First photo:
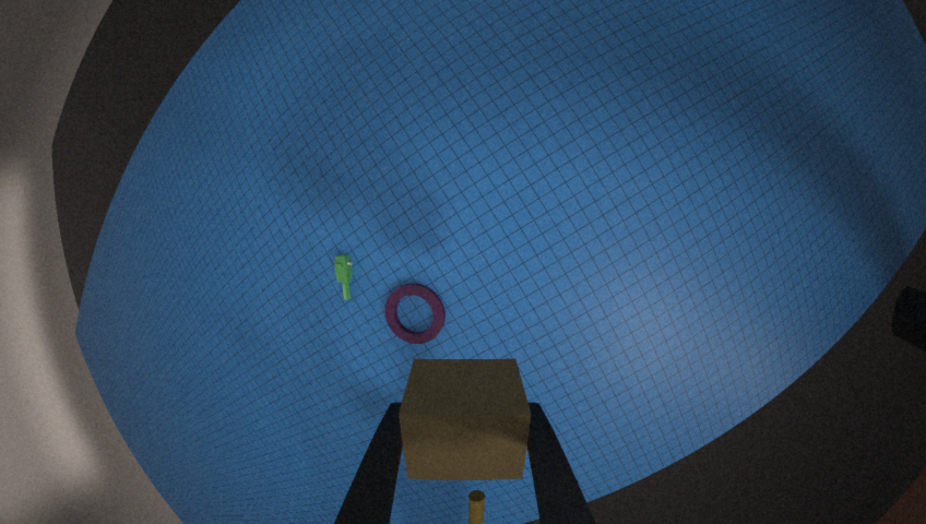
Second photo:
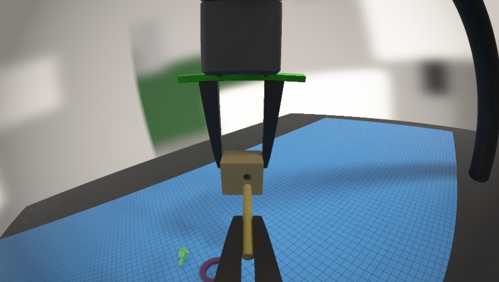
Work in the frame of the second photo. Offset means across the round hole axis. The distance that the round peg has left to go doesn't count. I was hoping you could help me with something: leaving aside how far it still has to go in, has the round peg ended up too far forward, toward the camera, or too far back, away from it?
forward
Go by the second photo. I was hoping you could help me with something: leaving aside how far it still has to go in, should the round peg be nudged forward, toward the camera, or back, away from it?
back
